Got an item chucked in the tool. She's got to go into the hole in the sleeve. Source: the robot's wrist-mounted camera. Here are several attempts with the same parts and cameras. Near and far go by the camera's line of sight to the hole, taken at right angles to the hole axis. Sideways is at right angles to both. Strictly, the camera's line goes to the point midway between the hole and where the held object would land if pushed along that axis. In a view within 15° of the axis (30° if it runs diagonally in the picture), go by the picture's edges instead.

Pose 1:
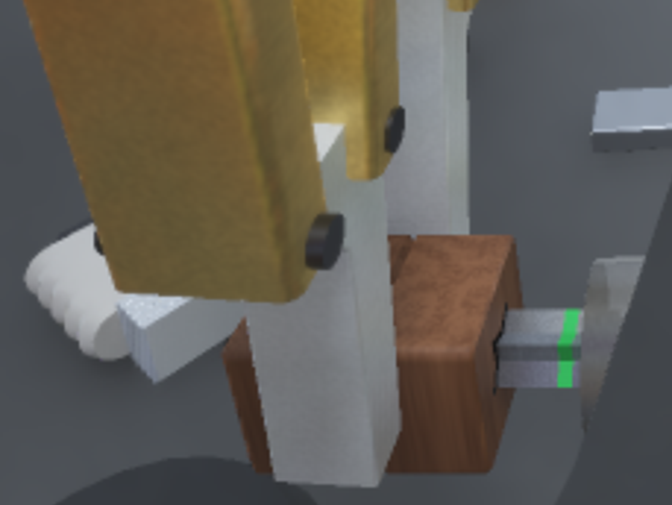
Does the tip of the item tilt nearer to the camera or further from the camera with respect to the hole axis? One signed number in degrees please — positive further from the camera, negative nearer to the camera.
0.0
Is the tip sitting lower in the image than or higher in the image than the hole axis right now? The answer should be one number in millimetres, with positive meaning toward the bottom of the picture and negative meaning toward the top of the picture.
0
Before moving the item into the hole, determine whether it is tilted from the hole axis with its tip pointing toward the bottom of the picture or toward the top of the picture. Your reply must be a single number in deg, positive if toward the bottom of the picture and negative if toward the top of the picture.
0.0
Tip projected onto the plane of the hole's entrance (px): (503, 349)

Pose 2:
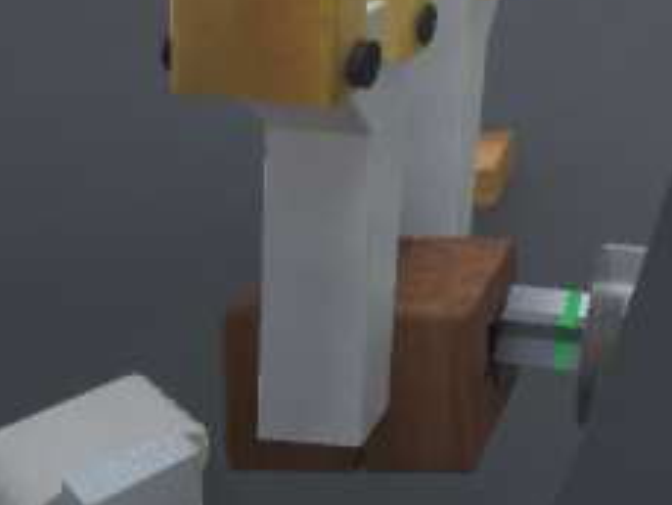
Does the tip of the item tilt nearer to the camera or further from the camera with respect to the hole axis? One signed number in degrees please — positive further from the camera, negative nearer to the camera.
-3.1
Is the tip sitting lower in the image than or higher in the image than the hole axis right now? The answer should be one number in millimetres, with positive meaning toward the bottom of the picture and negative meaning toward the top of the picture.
-3
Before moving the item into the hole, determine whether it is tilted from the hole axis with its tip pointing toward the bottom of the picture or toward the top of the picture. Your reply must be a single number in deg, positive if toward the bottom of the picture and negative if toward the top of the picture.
-5.5
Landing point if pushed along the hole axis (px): (499, 323)

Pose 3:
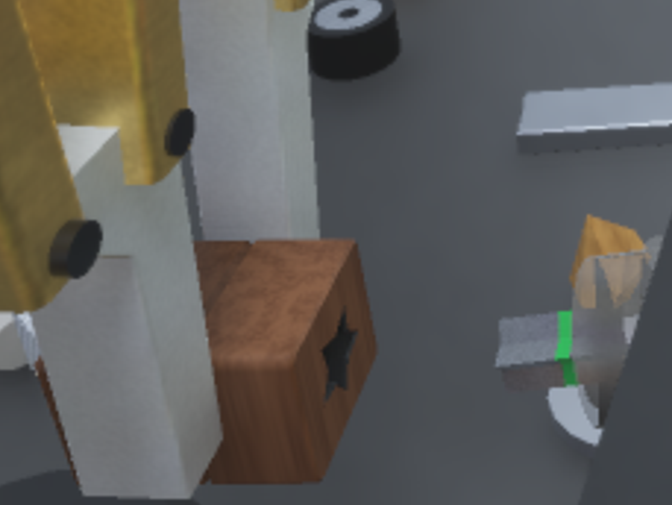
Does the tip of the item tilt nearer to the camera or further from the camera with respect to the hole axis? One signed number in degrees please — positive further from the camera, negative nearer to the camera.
+5.5
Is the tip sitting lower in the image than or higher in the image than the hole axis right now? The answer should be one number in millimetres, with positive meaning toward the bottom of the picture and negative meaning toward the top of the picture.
0
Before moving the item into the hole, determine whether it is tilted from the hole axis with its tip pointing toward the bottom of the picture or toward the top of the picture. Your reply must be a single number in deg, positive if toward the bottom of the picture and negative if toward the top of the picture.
+5.6
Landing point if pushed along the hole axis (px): (345, 354)

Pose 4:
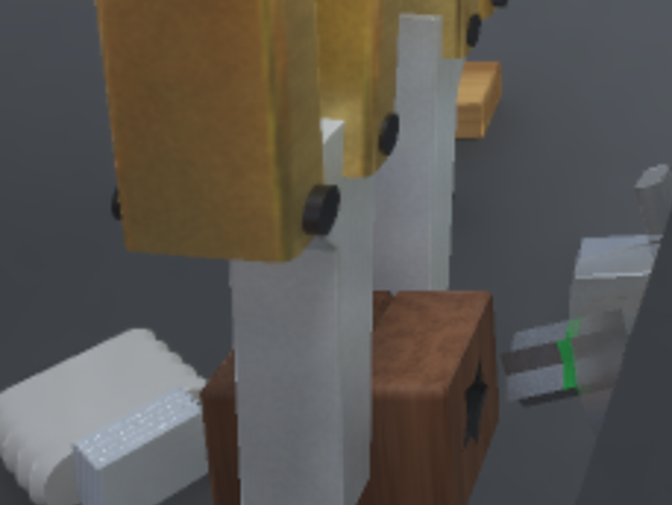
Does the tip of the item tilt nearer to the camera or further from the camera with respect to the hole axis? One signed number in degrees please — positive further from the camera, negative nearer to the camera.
+10.7
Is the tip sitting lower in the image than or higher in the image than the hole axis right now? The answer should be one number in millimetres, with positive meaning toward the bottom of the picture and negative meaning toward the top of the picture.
-4
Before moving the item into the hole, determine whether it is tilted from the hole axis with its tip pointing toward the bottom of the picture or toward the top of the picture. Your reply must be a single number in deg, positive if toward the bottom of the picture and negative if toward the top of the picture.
+10.6
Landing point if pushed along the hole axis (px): (473, 372)

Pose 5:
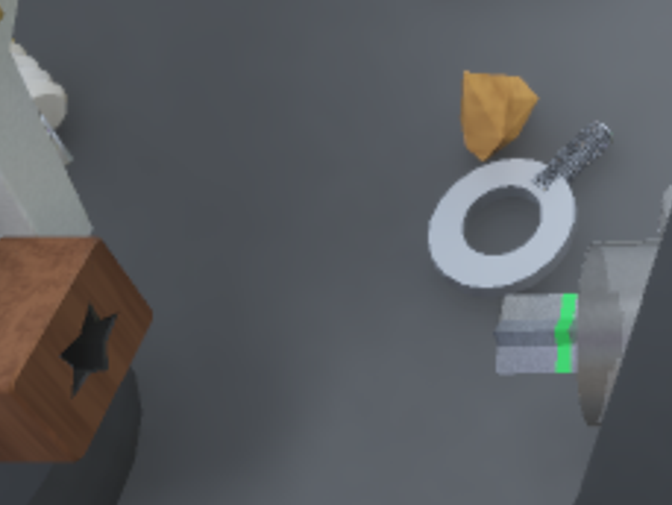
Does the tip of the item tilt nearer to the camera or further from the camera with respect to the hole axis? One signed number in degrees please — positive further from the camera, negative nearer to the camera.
+1.7
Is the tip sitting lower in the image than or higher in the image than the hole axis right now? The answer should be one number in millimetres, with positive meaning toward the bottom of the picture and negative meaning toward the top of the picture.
-1
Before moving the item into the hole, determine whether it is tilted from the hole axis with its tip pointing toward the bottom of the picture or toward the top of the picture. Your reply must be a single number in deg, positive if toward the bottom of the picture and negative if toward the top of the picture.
+1.2
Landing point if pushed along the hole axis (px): (81, 334)

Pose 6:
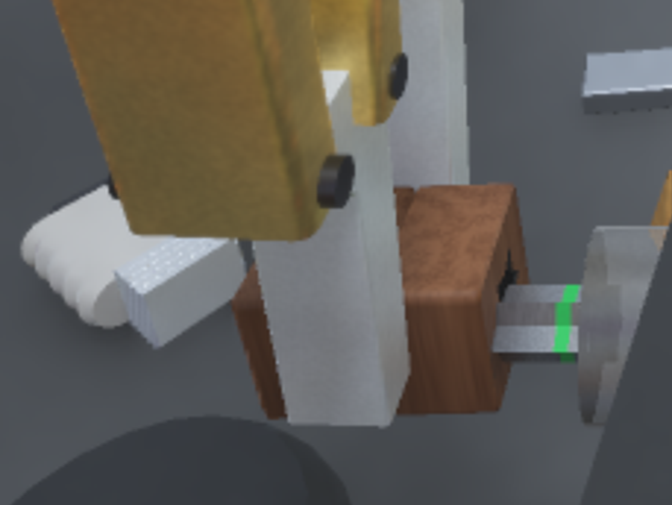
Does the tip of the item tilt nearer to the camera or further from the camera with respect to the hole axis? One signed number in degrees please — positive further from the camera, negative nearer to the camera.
+0.6
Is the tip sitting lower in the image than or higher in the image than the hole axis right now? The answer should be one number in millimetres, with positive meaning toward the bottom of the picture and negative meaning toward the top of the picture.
+4
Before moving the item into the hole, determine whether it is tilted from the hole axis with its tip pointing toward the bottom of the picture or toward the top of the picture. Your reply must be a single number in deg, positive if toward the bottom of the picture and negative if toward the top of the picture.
-1.4
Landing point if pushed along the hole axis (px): (499, 324)

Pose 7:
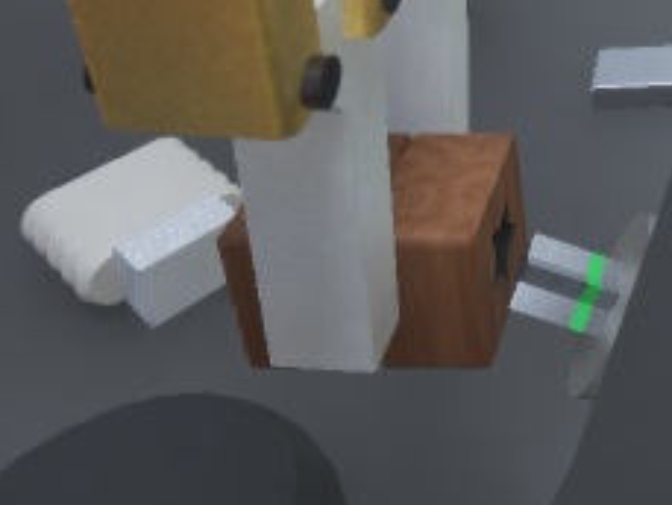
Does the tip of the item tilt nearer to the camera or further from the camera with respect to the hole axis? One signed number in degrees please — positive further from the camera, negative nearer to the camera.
-22.6
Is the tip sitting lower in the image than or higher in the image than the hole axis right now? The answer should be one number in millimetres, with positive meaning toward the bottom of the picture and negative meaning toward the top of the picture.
+3
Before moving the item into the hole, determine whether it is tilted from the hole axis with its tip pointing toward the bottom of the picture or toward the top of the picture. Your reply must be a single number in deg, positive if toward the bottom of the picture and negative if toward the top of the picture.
-17.3
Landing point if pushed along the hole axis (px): (493, 272)

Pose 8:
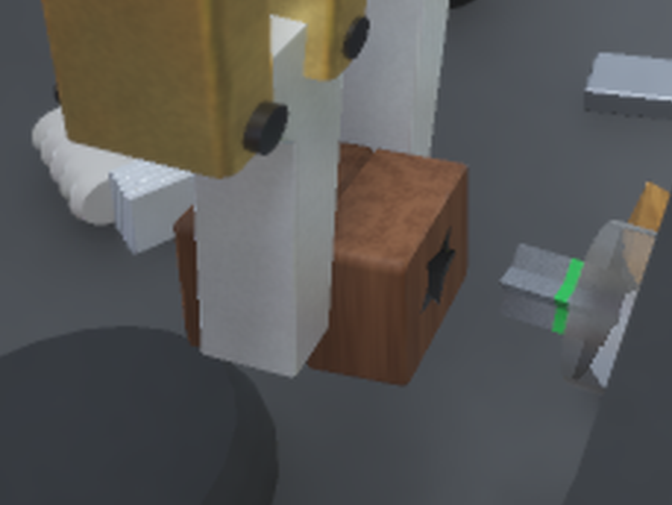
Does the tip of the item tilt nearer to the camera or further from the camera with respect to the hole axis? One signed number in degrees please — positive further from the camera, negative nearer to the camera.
+5.8
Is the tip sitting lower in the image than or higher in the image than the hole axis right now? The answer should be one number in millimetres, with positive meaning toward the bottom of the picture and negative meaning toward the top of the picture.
-1
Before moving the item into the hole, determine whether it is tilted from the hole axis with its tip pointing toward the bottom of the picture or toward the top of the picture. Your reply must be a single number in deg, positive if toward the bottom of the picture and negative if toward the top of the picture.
-5.7
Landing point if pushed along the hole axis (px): (444, 263)
